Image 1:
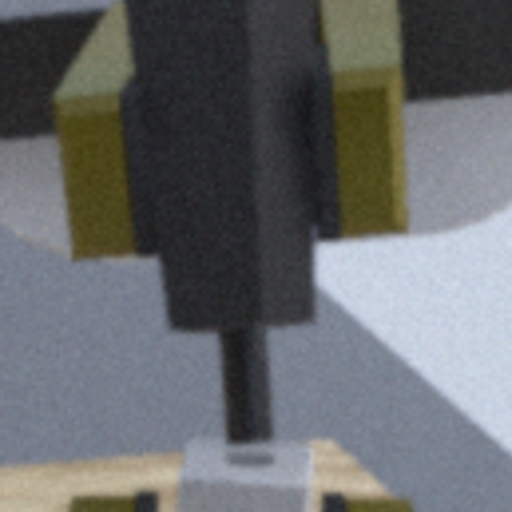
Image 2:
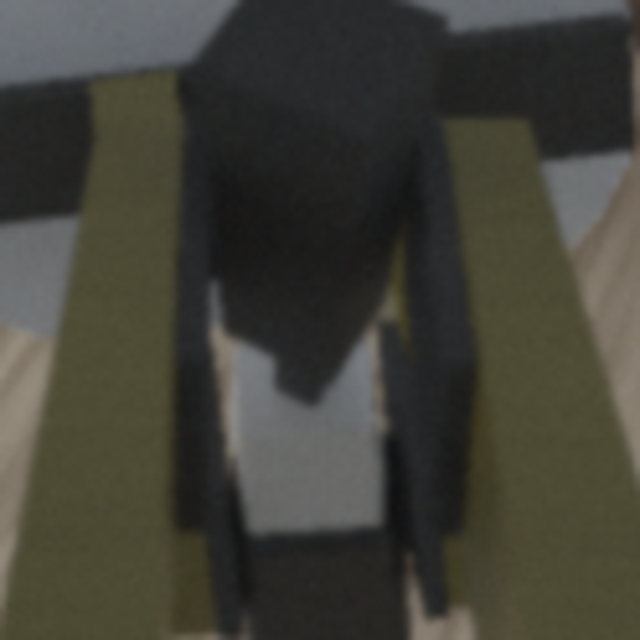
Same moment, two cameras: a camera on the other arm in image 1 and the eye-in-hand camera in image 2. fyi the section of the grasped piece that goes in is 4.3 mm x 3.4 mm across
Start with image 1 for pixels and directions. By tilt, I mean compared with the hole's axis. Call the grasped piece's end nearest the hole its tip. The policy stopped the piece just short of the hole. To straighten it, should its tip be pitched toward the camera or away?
Its tip should be pitched away from the camera.

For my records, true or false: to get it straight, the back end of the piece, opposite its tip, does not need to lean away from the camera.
True

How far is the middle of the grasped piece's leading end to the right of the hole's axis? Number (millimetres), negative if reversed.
0.1

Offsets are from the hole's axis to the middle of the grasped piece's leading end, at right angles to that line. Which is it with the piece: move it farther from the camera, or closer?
Move it closer to the camera, 2.0 mm.

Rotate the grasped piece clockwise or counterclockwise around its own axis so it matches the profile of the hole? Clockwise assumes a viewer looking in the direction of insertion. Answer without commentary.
Counterclockwise

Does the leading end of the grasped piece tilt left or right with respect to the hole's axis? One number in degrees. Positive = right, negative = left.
6.5

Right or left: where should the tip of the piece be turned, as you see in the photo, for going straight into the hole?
left

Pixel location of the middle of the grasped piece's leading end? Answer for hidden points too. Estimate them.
(250,443)

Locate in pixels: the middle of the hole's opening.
(248,458)

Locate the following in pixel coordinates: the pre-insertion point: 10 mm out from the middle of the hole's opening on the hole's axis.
(253,346)

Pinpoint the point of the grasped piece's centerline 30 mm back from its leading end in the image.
(227,100)

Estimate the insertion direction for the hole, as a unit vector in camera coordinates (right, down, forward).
[-0.02, 0.94, 0.34]

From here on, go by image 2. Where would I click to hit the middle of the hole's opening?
(301,380)

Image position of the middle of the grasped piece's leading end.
(299,389)

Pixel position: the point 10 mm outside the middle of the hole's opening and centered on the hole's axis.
(289,284)

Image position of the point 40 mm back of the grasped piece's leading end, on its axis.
(319,63)

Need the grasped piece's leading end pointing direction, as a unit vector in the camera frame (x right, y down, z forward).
[0.02, 0.62, 0.78]

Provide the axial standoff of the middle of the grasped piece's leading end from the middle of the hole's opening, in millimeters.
0.8 mm

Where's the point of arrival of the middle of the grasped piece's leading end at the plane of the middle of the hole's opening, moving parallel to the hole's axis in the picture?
(300,396)

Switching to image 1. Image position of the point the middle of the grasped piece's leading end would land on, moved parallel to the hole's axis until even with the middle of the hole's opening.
(250,452)
